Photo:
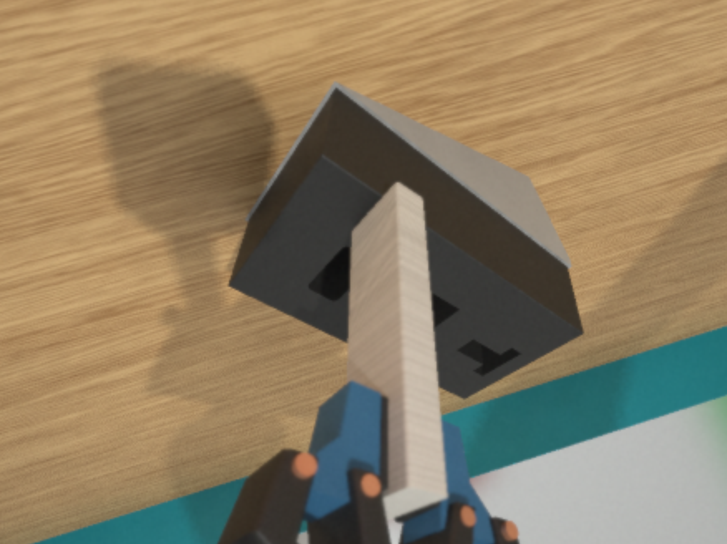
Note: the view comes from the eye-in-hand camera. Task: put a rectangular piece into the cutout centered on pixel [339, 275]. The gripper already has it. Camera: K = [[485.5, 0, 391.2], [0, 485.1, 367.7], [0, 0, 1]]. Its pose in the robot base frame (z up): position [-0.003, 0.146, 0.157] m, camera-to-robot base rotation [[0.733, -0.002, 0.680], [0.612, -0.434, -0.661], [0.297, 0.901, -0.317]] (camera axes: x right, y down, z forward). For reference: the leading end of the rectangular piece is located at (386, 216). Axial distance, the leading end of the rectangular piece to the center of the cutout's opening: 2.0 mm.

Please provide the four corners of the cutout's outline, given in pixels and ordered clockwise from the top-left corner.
(345, 244), (376, 262), (335, 302), (305, 287)

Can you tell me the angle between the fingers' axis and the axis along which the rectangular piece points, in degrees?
5°

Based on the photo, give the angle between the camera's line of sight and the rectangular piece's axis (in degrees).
40°

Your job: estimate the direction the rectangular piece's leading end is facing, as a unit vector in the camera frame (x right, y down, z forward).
[-0.02, -0.84, 0.54]

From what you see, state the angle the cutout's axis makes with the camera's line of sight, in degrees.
45°

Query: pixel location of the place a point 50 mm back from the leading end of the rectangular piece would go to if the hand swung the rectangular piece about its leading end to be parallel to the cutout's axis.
(378, 326)

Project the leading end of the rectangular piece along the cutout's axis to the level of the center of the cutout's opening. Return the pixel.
(386, 213)

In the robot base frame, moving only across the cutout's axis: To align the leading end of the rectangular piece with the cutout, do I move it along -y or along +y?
-y

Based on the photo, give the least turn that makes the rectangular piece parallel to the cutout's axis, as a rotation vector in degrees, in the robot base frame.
[0, -4, 0]

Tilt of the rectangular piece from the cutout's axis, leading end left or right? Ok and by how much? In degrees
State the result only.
Left, 4°

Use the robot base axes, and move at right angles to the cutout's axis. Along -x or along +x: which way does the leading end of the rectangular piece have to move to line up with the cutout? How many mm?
+x, 3 mm

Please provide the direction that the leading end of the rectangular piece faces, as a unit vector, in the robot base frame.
[0.36, 0.00, -0.93]

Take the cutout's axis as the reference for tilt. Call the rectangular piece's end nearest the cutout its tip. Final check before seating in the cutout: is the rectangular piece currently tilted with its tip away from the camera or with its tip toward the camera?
It is tilted with its tip 2° toward the camera.

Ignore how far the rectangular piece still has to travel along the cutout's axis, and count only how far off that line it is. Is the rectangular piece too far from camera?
No

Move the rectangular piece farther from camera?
Yes
